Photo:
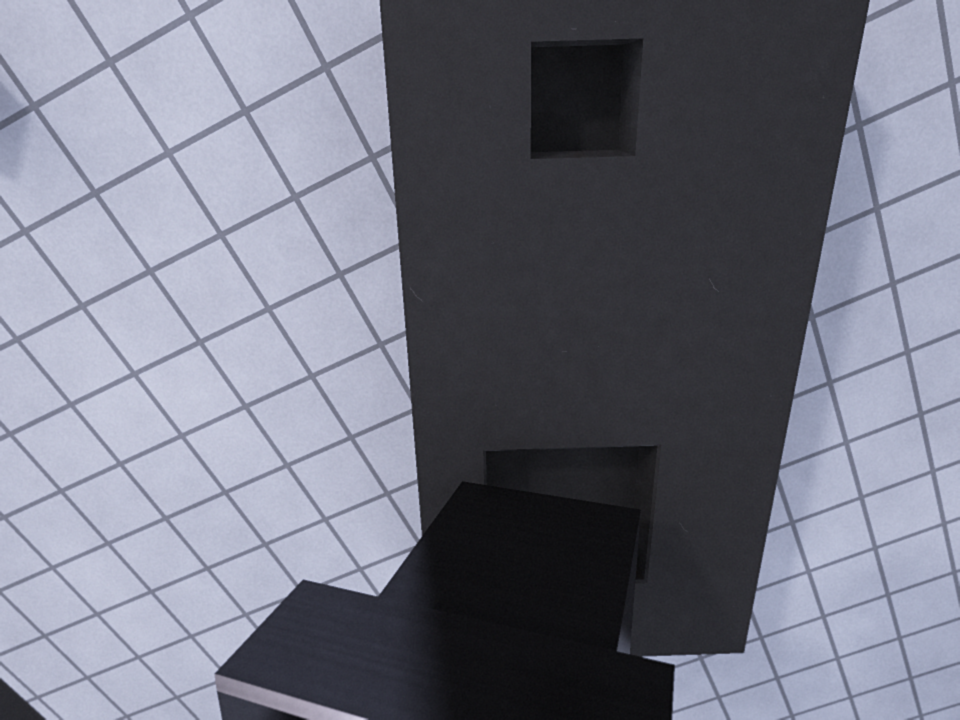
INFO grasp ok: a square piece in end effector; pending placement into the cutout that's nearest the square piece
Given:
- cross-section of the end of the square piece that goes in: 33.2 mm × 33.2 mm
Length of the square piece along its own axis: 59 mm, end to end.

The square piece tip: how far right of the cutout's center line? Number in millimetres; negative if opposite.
-6.6

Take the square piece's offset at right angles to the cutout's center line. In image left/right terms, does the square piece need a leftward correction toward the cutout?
No

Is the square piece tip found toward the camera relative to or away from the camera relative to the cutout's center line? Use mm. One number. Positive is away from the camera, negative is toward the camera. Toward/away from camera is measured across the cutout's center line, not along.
2.3

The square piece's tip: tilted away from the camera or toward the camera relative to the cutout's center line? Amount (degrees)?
away, 9°

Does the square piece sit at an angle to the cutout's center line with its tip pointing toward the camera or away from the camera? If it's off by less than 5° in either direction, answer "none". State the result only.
away

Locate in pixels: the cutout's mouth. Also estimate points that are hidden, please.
(569,520)

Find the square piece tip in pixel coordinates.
(545,571)

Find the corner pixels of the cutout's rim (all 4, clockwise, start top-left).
(485,452), (658,447), (644,581), (489,586)

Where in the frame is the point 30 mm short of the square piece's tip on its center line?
(499,694)

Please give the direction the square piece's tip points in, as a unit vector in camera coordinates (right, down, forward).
[0.32, -0.30, 0.90]

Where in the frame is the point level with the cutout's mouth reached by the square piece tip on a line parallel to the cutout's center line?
(539,534)
